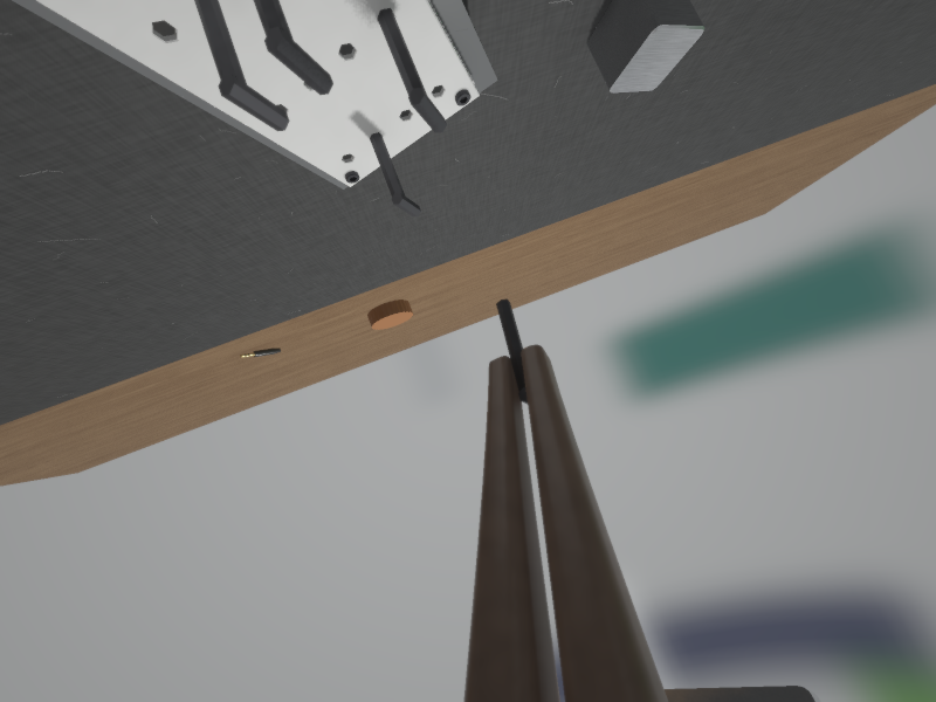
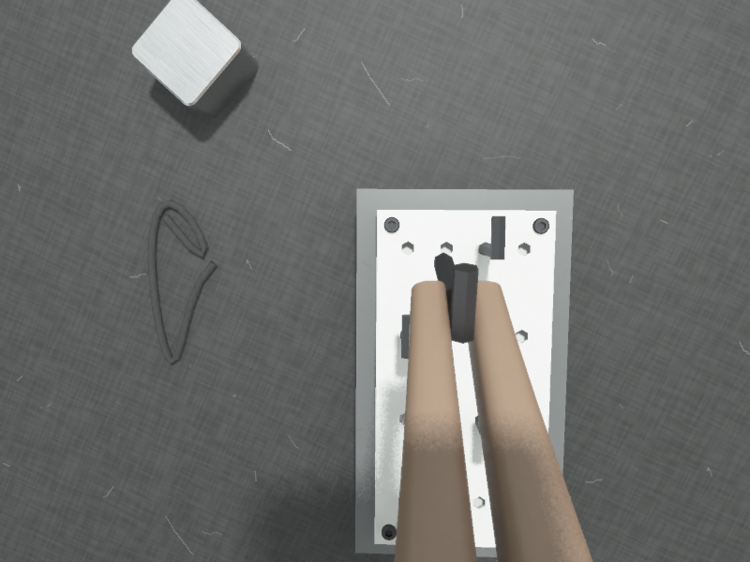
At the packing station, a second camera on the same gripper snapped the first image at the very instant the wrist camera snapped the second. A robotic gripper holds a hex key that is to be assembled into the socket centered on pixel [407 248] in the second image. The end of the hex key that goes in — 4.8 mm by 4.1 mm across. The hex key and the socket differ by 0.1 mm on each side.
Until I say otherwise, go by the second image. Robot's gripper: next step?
Swing the hex key's back end 2° left and 18° up in the image, pivoting on its tip. Move the hex key 0.72 cm left. Then push it straight in.
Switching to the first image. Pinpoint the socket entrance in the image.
(438, 91)
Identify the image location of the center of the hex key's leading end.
(502, 302)
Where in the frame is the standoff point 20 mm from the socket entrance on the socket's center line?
(458, 140)
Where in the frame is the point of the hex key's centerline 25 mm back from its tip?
(521, 372)
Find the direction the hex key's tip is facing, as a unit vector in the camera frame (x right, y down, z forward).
[-0.19, -0.90, 0.39]
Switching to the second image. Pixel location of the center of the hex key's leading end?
(442, 261)
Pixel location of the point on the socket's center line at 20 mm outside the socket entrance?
(408, 250)
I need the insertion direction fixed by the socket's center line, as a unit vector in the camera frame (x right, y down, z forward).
[0.04, -0.09, 0.99]
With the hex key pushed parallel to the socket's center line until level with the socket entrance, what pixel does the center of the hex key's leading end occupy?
(427, 248)
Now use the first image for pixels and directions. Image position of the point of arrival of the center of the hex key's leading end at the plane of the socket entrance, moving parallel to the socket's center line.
(421, 103)
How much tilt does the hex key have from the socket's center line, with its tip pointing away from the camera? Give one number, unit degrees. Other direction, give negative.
17
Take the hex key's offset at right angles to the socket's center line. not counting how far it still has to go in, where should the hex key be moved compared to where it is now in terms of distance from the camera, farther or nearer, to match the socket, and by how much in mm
nearer, 1.2 mm
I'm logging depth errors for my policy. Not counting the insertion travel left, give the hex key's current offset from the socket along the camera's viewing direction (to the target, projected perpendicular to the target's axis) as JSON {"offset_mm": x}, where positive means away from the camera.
{"offset_mm": 1.2}
